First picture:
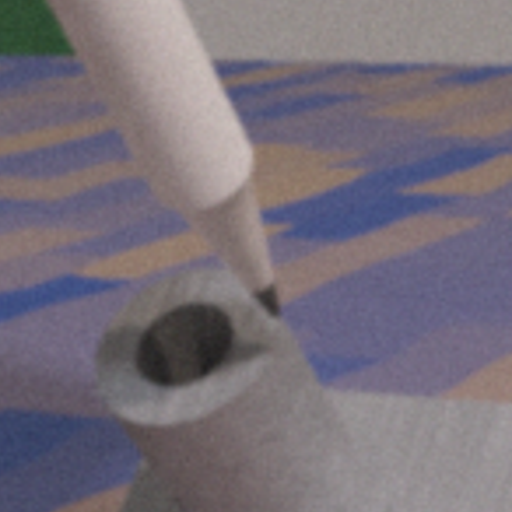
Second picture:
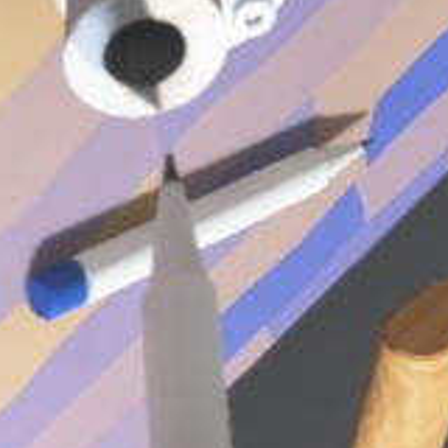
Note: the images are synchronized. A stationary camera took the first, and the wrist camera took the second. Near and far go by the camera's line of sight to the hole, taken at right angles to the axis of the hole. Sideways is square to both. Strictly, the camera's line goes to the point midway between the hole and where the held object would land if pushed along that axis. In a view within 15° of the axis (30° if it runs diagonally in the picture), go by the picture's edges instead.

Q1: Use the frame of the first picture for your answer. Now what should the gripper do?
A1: Swing the held part's back end 2° to the left, pivoting on its leading end. Move the held part 8.6 mm to the left and 7.4 mm away from the viewer. Then slide it straight in.
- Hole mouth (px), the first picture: (184, 344)
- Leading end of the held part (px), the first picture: (276, 314)
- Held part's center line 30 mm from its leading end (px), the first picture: (159, 86)
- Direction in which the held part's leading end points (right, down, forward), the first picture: [0.23, 0.55, 0.80]
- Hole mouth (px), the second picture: (144, 54)
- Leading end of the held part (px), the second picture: (169, 154)
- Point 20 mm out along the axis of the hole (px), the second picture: (151, 197)
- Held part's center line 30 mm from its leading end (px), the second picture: (184, 373)
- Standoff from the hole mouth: 4.7 mm
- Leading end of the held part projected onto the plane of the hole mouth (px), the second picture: (167, 124)
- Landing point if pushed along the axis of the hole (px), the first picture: (294, 345)
